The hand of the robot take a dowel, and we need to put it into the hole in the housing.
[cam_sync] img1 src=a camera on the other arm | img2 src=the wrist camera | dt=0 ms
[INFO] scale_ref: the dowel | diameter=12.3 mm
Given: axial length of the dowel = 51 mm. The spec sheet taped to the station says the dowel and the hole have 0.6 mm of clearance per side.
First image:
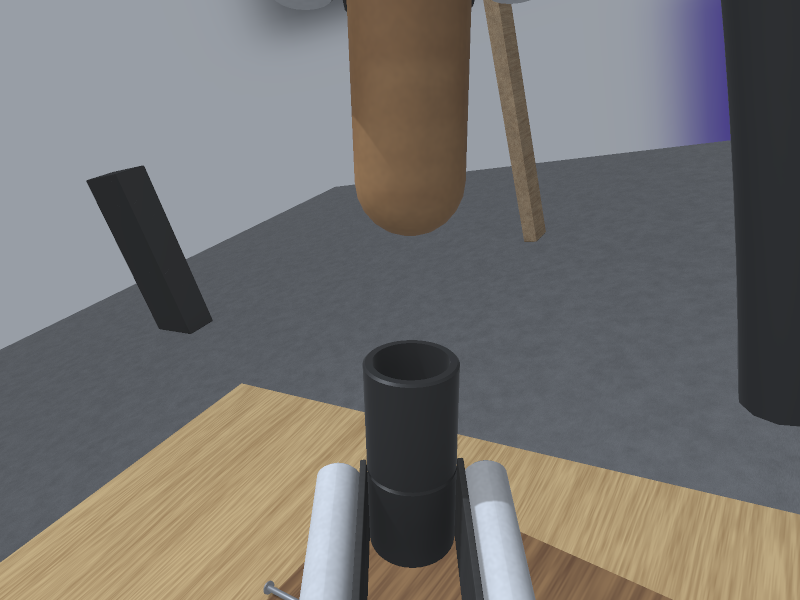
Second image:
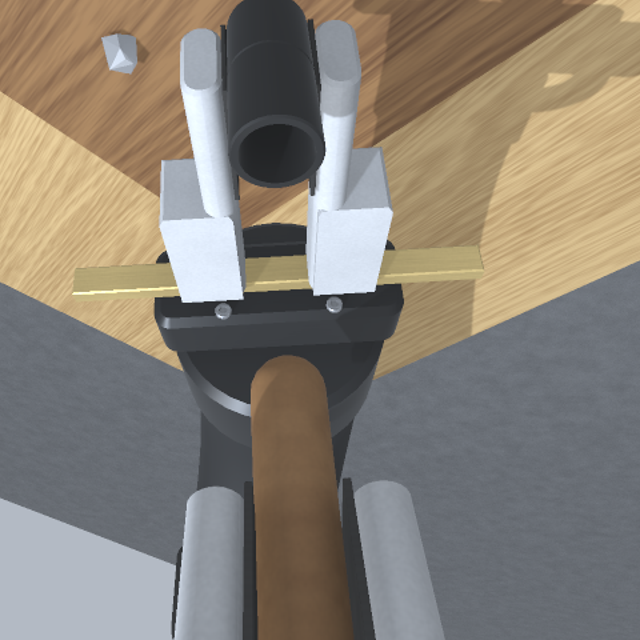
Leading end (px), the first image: [410, 233]
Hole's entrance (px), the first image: [411, 360]
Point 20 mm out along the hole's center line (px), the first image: [410, 247]
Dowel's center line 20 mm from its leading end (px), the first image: [409, 40]
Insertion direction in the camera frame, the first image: [0.01, 0.93, 0.37]
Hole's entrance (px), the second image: [277, 154]
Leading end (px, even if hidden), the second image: [285, 361]
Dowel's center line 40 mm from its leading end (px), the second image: [305, 627]
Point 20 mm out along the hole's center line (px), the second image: [284, 242]
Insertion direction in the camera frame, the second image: [-0.03, -0.75, 0.66]
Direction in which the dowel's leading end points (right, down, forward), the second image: [-0.03, -0.75, 0.66]
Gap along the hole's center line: 27.8 mm
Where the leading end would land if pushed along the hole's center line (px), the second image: [276, 237]
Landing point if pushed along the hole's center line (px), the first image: [411, 435]
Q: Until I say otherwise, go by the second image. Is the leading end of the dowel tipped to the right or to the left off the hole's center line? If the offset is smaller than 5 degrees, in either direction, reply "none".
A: none
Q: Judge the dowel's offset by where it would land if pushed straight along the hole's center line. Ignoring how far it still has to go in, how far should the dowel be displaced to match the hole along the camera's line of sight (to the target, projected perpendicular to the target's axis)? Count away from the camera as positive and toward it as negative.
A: -21.2 mm
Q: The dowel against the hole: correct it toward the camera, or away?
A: toward the camera
